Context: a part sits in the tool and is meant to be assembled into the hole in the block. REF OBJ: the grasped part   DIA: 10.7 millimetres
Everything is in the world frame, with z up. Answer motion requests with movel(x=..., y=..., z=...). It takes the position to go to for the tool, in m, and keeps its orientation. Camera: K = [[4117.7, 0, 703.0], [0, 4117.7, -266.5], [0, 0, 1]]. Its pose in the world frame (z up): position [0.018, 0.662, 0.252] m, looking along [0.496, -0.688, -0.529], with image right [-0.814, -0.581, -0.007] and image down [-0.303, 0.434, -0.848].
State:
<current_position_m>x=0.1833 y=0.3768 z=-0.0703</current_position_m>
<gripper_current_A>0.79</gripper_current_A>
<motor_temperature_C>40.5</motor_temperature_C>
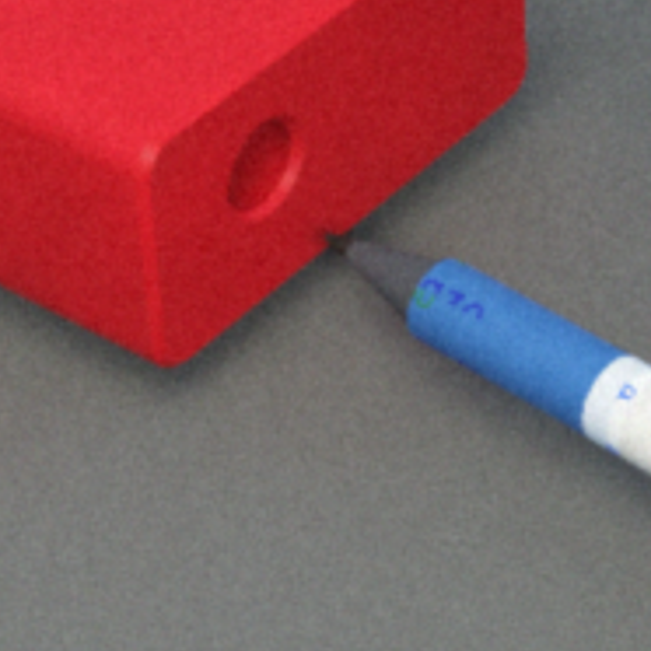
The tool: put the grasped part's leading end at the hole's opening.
movel(x=0.1892, y=0.3803, z=-0.0603)

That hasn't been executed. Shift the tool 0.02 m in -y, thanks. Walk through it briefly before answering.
Now at x=0.1833 y=0.3768 z=-0.0703
Move by x=0.0000 y=-0.0200 z=0.0000
x: 0.1833 + 0.0000 = 0.1833
y: 0.3768 - 0.0200 = 0.3568
z: -0.0703 + 0.0000 = -0.0703
Answer: movel(x=0.1833, y=0.3568, z=-0.0703)
